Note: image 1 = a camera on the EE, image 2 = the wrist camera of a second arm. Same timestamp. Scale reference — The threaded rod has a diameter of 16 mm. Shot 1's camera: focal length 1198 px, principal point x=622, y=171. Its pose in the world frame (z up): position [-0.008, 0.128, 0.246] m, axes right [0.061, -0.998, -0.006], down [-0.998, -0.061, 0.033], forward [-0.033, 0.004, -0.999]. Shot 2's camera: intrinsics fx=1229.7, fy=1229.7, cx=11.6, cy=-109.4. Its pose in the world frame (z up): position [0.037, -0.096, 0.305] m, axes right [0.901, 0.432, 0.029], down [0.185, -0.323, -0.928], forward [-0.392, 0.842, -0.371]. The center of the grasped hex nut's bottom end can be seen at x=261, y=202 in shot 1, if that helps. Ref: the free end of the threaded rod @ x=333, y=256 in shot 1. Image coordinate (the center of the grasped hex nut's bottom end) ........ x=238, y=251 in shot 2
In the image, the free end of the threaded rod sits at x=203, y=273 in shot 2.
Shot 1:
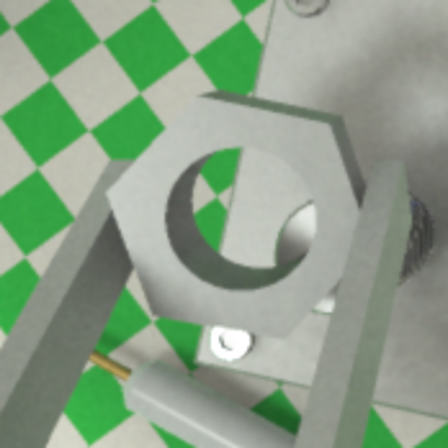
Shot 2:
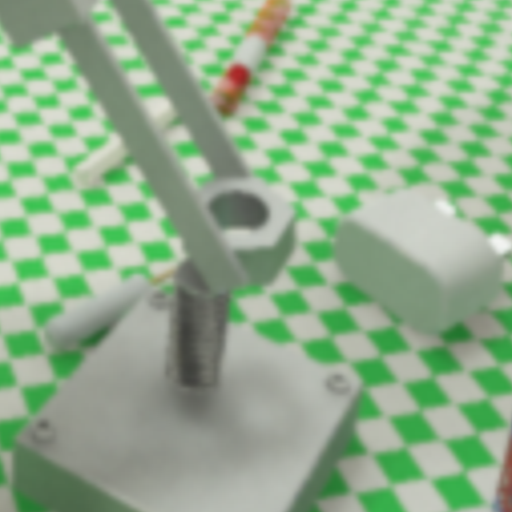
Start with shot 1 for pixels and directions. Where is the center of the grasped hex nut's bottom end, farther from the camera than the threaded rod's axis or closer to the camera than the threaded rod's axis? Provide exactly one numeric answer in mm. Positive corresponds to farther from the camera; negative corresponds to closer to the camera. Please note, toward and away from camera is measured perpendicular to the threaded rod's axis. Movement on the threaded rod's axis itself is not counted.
+5.6

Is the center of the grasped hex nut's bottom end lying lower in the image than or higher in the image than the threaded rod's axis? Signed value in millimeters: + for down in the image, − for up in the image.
-9.1

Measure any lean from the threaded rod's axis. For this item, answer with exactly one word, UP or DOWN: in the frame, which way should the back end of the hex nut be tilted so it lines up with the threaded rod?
UP

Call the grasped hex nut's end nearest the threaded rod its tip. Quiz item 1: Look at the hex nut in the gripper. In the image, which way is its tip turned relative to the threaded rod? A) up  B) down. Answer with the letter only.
A

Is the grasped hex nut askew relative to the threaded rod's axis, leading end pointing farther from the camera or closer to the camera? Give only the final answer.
Farther
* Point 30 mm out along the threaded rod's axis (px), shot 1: x=260, y=287
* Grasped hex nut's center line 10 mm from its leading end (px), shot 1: x=246, y=214
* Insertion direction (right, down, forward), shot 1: [0.01, -0.03, 1.00]
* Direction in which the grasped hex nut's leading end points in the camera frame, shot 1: [-0.13, -0.12, 0.98]
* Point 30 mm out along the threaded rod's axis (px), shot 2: x=214, y=177
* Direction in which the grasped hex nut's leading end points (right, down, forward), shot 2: [0.10, 0.89, 0.45]
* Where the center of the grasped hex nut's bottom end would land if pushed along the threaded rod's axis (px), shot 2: x=237, y=263
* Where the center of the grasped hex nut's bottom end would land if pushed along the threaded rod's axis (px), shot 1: x=270, y=200

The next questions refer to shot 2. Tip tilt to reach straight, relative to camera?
7° toward the camera.

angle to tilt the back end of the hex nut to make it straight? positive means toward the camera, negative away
-7°

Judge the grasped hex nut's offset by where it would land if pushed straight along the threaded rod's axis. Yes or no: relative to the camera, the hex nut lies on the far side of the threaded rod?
Yes
